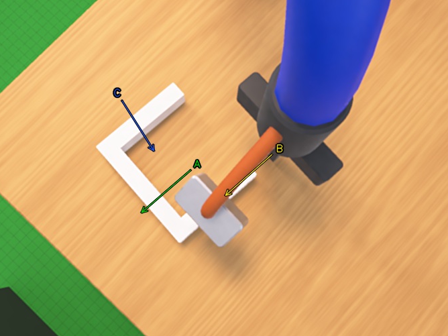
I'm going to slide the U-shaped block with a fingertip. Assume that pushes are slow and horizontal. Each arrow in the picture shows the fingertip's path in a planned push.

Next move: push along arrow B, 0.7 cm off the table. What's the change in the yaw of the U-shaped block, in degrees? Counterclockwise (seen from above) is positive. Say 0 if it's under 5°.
-16
